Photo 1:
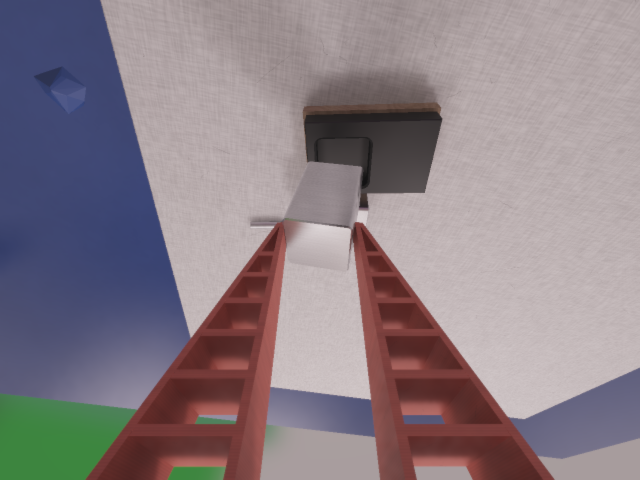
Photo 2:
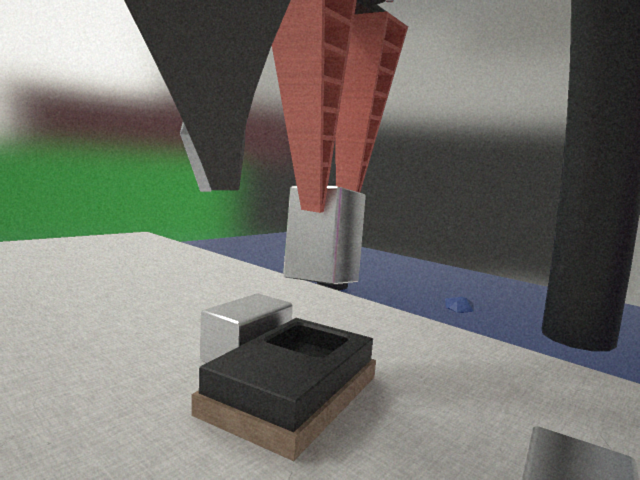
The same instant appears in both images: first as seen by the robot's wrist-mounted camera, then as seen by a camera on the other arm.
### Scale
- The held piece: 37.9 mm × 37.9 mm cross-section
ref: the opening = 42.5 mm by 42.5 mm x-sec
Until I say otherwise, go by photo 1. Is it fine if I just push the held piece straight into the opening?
Not yet. Tilt the held piece's rear end 9° right and 4° toward the camera, pivoting on its tip. Twist it 2° counterclockwise, as seen from its rear end. Move the held piece 6 mm right and 3 mm away from the camera. Then guide it straight in.

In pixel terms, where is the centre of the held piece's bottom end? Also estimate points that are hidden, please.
(334, 187)

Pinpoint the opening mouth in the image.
(342, 164)

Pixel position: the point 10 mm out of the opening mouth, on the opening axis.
(343, 170)

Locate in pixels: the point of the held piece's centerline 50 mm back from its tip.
(320, 236)

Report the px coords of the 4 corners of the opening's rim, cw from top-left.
(315, 140), (371, 138), (367, 187), (318, 187)

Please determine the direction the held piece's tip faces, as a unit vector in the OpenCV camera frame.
[0.20, -0.71, 0.67]

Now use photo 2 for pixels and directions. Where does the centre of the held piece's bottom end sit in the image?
(321, 279)

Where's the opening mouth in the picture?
(308, 338)

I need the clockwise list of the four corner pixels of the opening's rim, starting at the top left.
(263, 340), (297, 321), (350, 336), (320, 358)

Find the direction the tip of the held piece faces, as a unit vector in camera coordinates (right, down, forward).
[-0.08, 1.00, 0.00]

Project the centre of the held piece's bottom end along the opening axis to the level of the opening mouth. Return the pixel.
(317, 336)

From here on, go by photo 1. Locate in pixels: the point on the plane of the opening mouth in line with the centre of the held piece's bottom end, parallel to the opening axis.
(335, 161)

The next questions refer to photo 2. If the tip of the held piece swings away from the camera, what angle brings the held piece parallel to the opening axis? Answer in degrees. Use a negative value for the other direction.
9

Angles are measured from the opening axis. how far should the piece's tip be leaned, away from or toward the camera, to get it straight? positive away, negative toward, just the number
+9°

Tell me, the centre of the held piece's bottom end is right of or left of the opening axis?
Right
